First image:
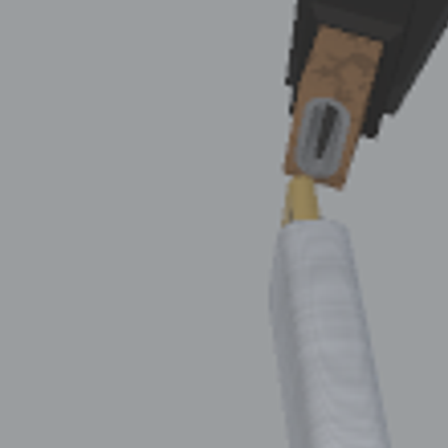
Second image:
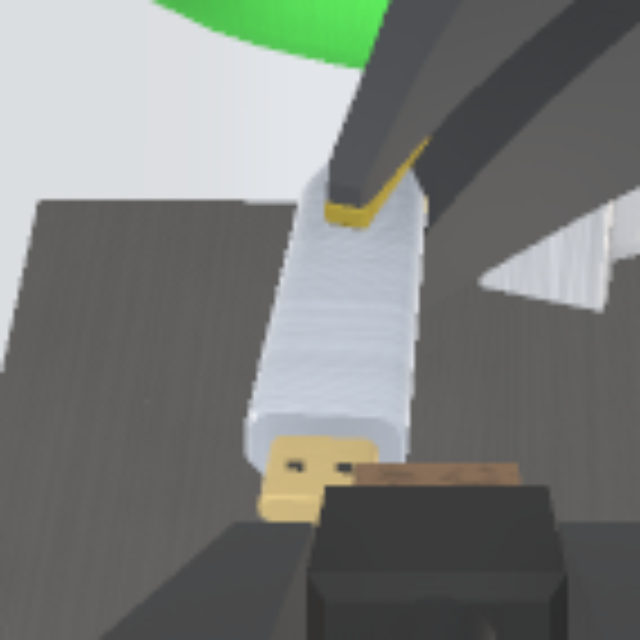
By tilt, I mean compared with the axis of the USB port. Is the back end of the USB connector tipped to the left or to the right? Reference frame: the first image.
right

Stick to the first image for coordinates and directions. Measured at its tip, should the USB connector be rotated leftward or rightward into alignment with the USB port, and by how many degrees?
Rightward, 21°

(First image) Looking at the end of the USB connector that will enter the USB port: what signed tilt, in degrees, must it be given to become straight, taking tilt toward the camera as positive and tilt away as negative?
4°

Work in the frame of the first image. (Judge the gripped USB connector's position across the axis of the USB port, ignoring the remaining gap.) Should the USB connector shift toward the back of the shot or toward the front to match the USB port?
Toward the front

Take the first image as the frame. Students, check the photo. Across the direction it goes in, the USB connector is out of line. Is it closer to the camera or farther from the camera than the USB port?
Farther

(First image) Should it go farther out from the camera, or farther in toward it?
Farther in toward the camera, 9 mm.
